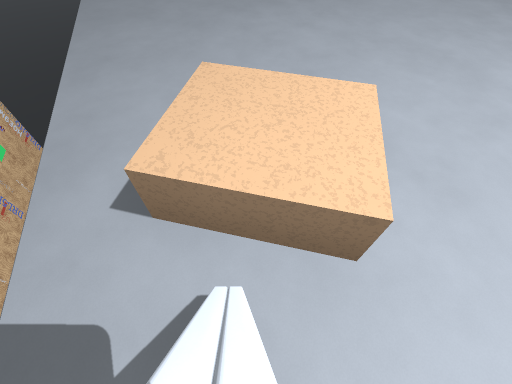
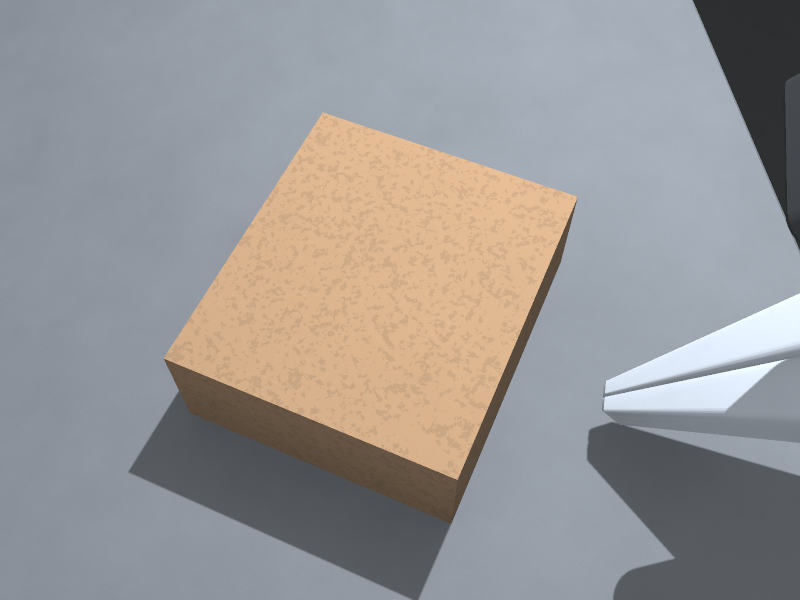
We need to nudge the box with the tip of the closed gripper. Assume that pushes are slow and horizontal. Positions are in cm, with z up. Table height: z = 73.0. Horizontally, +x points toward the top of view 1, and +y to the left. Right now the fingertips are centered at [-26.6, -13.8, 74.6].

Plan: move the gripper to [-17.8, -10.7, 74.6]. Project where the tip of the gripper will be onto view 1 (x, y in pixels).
[191, 160]

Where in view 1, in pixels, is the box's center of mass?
[269, 148]

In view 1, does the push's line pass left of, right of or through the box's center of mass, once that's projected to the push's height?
Left of it

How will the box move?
It slides, and turns clockwise by about 25° (seen from above).
